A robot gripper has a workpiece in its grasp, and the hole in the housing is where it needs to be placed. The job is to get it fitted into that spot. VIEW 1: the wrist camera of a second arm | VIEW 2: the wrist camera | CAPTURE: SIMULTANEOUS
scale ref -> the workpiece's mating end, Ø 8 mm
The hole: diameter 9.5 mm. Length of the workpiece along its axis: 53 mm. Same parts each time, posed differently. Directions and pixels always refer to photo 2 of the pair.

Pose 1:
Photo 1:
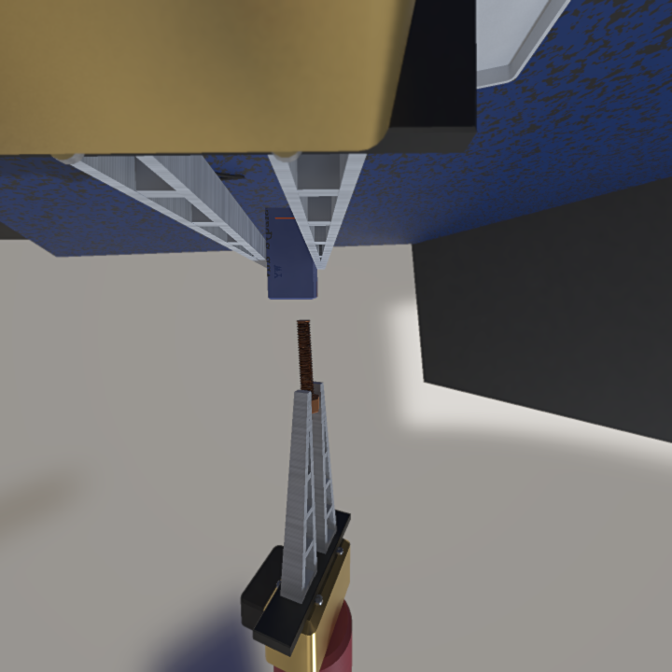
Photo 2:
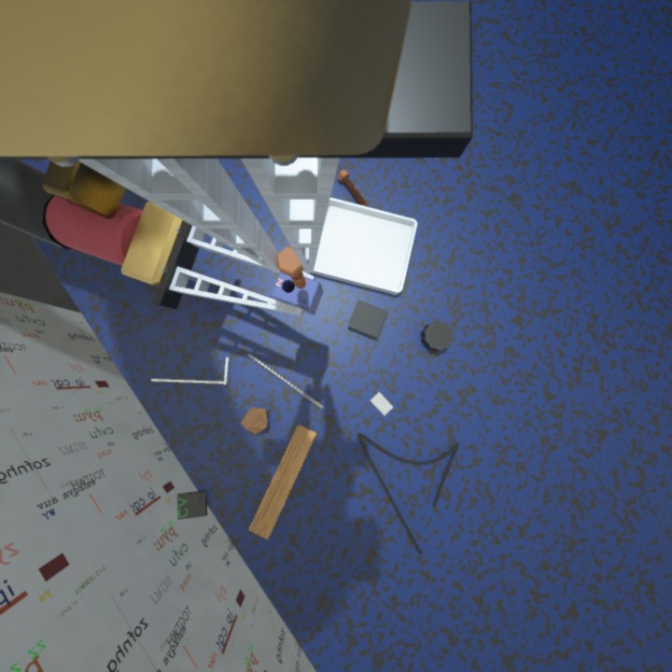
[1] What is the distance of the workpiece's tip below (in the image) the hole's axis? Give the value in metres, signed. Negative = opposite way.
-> 0.0002
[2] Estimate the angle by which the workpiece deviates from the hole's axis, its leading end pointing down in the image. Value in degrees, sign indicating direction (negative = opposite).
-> 2
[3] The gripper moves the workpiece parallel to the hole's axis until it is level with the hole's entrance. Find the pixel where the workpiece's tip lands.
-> (303, 286)

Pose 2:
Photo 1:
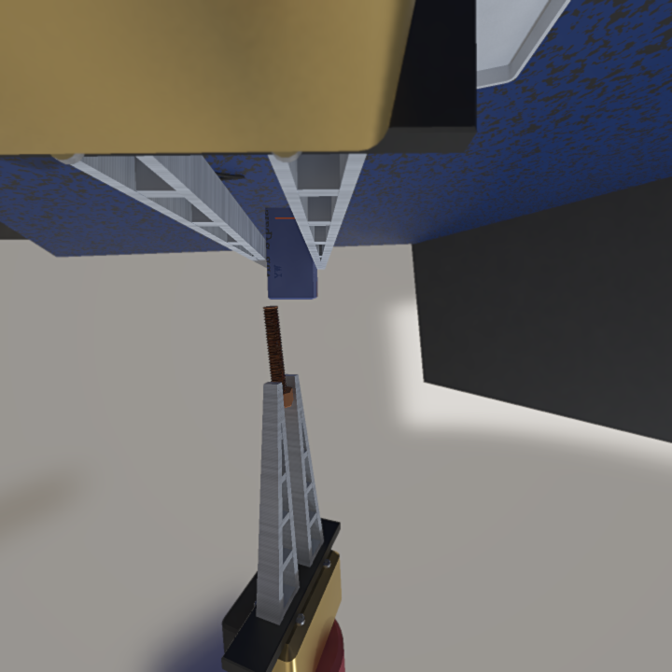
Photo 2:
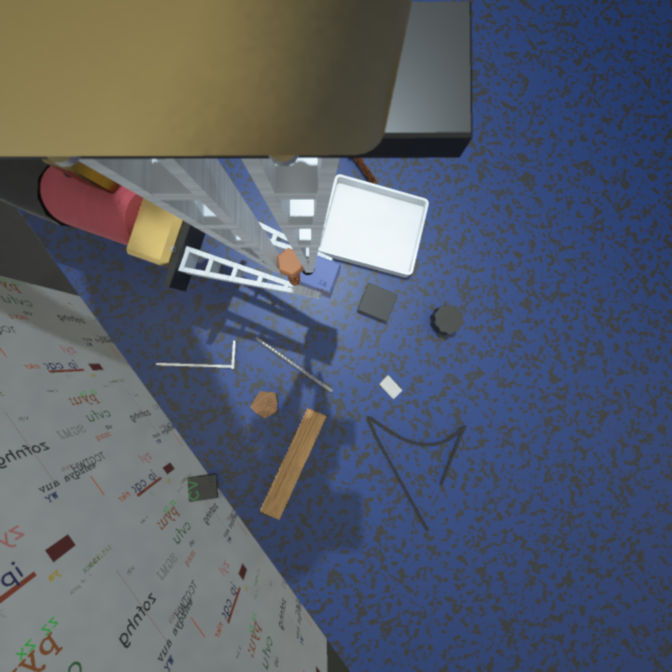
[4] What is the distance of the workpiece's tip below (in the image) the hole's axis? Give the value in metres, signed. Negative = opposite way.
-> 0.0085
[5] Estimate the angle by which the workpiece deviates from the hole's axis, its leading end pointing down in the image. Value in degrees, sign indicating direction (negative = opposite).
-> 2
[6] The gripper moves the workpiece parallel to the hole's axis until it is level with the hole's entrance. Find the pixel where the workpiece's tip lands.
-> (295, 280)

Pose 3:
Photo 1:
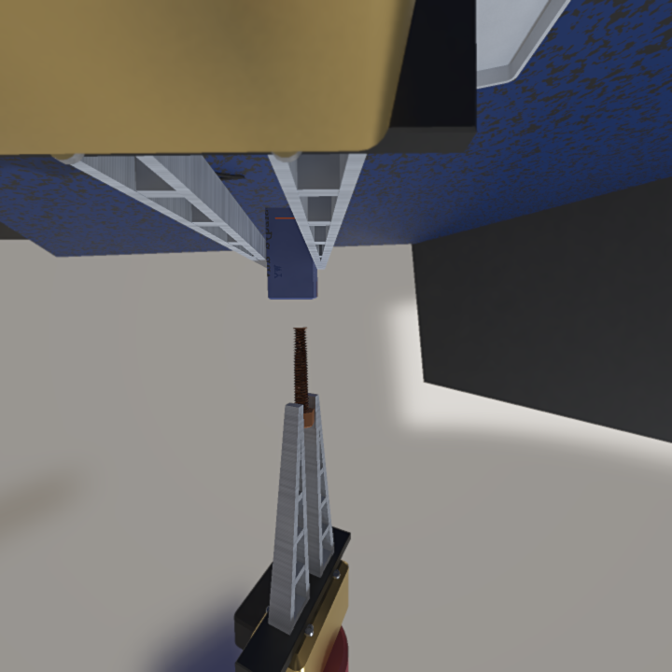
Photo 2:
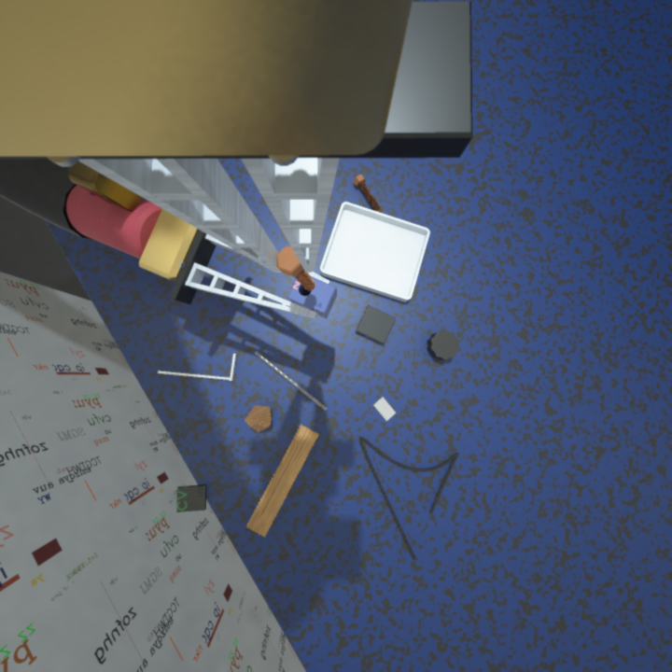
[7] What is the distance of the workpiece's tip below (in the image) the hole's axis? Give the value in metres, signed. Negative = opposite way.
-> -0.0004
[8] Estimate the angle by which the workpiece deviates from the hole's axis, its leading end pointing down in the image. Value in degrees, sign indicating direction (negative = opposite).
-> 4
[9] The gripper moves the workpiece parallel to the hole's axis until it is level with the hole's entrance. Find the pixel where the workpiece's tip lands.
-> (312, 289)

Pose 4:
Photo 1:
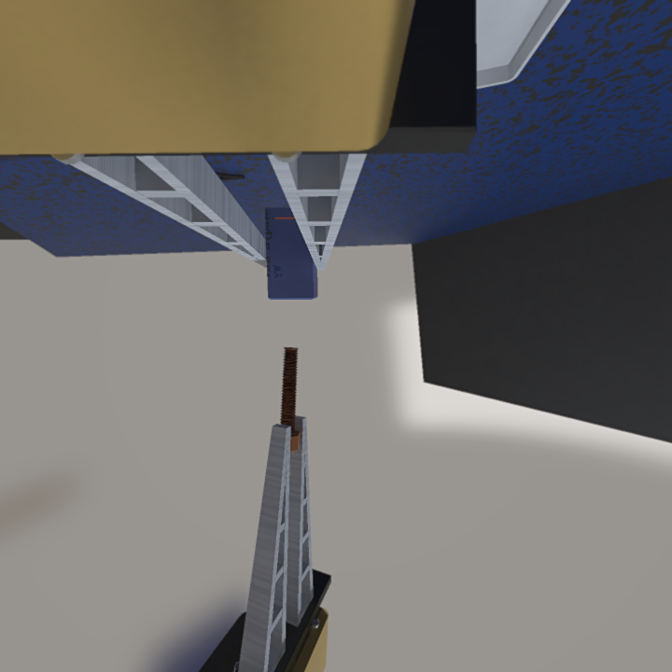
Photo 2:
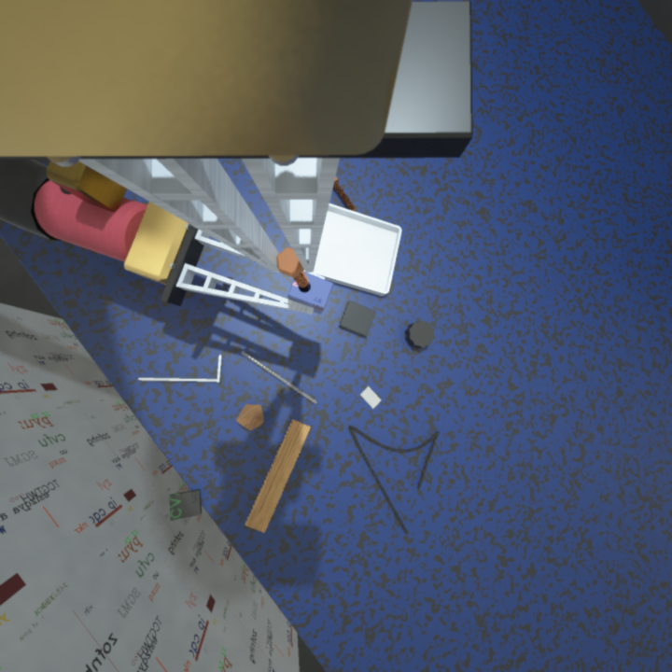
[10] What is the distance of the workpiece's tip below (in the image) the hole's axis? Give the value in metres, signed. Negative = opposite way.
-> 0.0012
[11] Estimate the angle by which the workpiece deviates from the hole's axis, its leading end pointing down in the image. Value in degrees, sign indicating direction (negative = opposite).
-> 0
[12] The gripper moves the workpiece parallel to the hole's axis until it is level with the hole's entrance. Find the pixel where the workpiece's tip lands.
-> (302, 288)

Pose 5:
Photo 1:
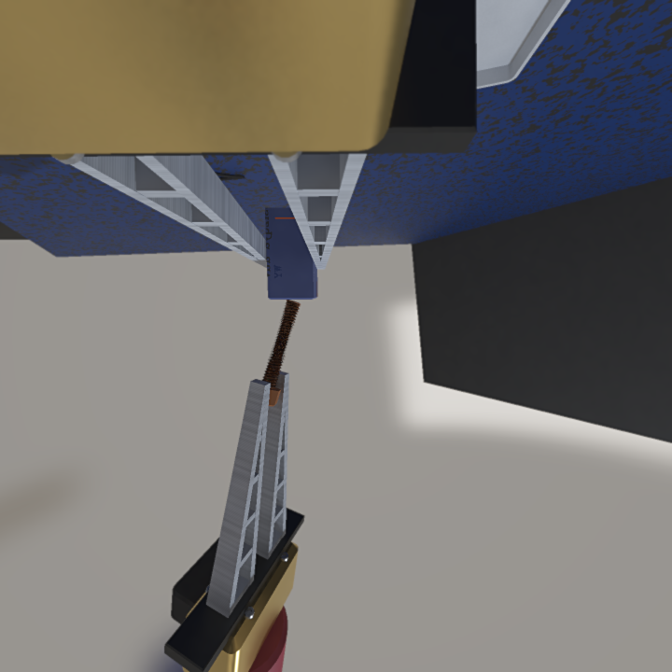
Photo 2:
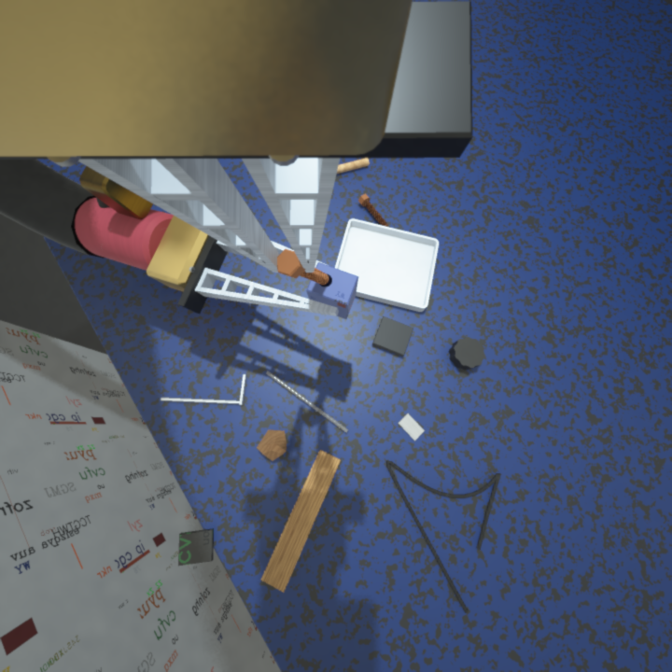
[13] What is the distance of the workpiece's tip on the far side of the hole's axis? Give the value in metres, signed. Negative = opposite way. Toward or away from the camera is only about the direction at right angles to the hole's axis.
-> 0.0009
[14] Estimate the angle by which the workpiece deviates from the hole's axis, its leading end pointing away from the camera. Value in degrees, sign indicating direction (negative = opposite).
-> 8
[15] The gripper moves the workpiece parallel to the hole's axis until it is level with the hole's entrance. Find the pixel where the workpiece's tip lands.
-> (323, 279)

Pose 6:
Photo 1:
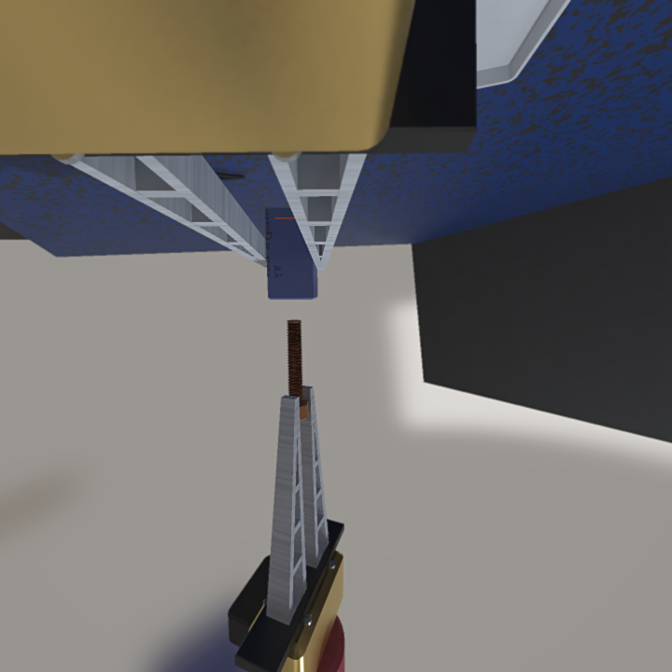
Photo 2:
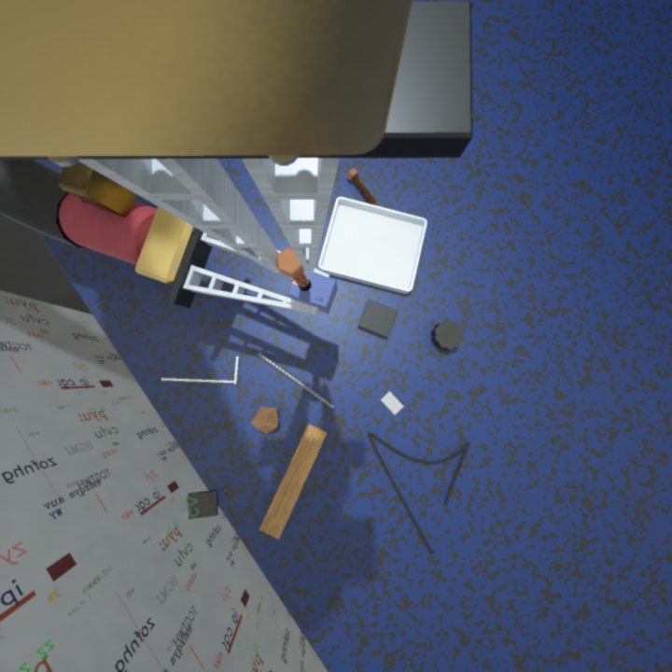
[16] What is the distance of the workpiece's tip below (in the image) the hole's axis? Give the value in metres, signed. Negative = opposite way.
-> 0.0000
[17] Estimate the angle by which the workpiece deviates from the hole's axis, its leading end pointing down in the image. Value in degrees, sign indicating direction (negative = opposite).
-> 0
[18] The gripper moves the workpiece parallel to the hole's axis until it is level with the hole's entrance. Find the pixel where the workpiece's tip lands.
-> (304, 284)
